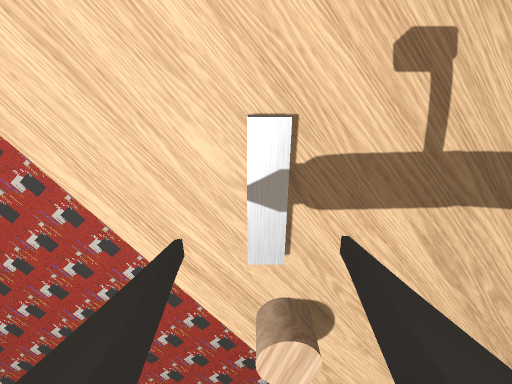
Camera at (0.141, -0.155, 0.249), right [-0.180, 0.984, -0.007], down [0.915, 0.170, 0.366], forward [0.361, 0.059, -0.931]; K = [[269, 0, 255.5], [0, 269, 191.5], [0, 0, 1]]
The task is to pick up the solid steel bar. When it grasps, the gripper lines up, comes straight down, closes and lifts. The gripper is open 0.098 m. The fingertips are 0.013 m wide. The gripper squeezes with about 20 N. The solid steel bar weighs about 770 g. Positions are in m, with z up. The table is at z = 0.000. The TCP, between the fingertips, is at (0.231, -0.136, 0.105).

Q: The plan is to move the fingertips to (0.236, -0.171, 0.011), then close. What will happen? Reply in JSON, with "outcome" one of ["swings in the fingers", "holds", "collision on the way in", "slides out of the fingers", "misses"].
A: {"outcome": "collision on the way in"}
